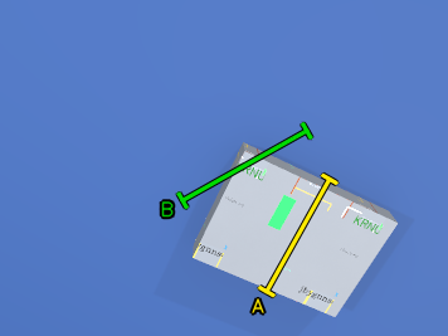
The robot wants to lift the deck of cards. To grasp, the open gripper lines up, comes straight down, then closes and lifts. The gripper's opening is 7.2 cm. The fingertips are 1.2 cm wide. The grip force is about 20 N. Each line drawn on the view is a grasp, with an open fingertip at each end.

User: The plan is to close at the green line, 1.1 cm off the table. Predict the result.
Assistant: It slips out as the fingers close.
